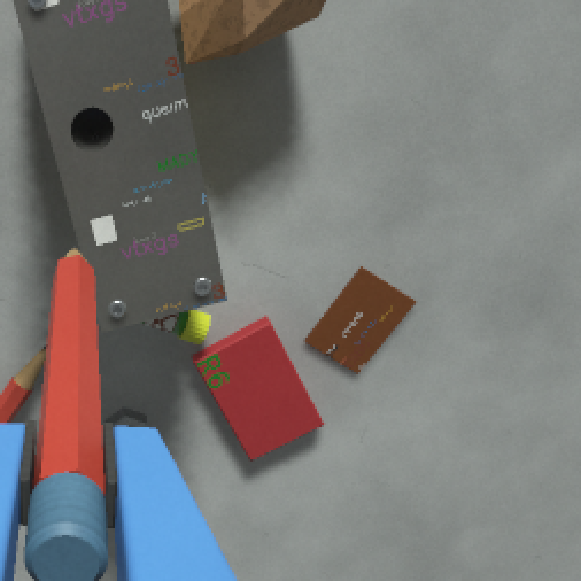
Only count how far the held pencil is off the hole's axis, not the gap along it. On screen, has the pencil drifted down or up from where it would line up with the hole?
Down
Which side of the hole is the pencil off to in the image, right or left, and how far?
Left, 3.6 mm
